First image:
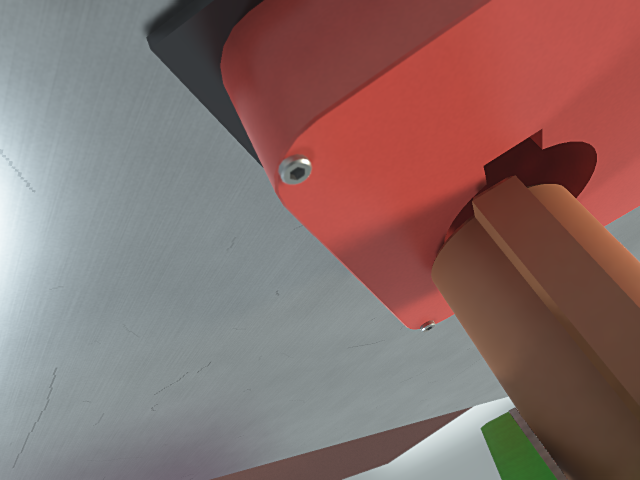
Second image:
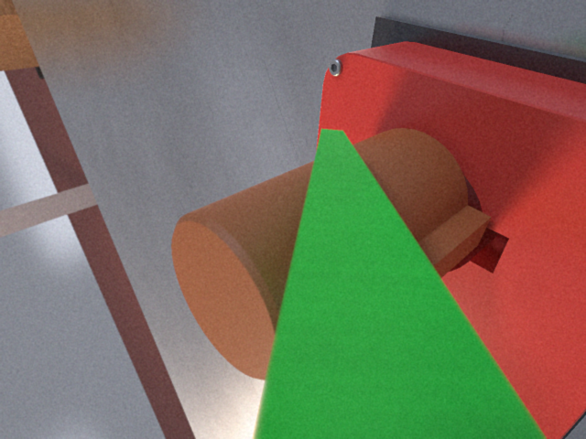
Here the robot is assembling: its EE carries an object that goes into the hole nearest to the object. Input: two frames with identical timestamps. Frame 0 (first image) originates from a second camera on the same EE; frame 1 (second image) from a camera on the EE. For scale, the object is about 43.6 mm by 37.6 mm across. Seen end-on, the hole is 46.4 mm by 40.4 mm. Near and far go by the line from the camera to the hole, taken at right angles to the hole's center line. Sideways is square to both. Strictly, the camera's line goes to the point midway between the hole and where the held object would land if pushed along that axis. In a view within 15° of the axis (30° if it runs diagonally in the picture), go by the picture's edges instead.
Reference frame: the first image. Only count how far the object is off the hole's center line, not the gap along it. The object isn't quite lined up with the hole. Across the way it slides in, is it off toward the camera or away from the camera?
away
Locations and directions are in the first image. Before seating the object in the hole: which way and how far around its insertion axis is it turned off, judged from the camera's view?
clockwise 2.5°
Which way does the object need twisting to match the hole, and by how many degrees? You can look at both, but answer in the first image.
Counterclockwise, 2.5°
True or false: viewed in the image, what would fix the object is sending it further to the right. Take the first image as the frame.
True
